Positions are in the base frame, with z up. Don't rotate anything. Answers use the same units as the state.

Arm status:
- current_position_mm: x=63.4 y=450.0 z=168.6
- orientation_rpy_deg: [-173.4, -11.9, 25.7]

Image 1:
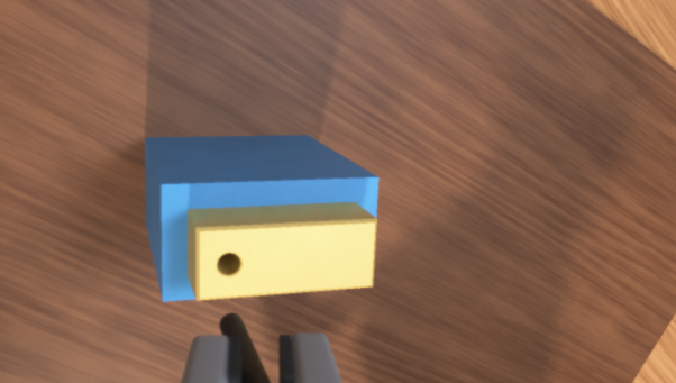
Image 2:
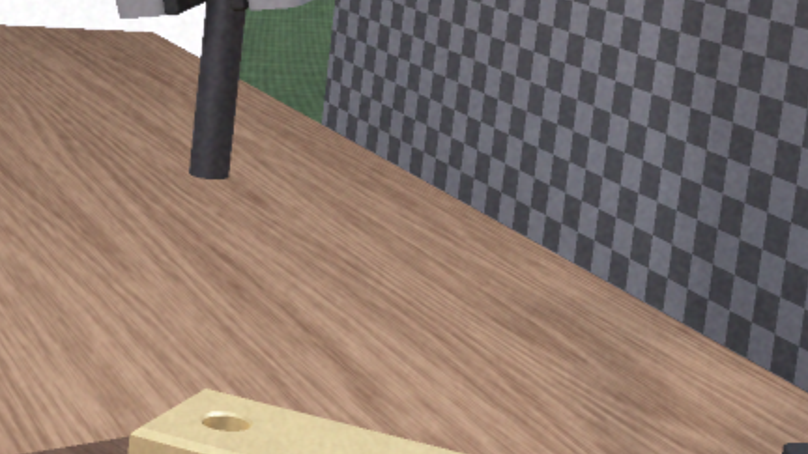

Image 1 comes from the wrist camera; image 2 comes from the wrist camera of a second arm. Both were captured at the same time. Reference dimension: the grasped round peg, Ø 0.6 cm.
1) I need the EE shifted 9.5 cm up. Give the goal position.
x=63.4 y=450.0 z=263.6
